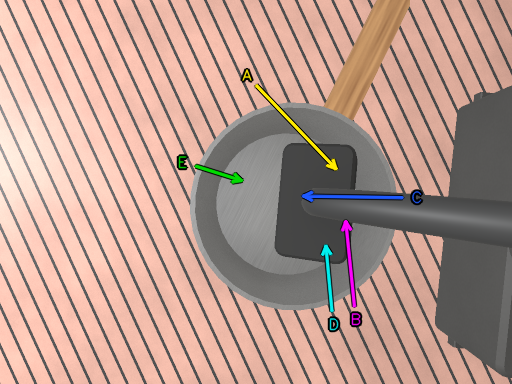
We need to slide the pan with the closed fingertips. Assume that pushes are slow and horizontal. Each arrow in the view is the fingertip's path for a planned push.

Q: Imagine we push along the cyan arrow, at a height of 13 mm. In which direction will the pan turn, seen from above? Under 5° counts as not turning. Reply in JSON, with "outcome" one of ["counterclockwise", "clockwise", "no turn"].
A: {"outcome": "counterclockwise"}
